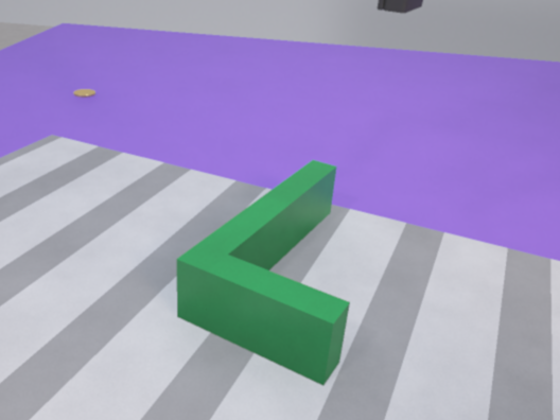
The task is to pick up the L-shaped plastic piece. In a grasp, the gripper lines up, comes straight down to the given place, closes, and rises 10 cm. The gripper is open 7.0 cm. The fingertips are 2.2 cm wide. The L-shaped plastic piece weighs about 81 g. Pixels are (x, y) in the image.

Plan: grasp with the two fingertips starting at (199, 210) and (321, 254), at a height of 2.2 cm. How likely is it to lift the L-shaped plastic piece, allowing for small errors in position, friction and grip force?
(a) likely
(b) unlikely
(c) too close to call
a
